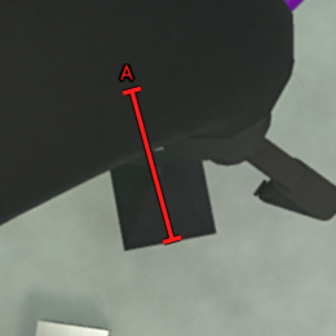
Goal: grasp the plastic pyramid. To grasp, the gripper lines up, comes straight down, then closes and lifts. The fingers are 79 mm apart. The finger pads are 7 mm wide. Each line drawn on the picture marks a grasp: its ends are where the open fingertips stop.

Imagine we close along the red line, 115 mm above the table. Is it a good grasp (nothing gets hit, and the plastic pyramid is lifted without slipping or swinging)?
Yes
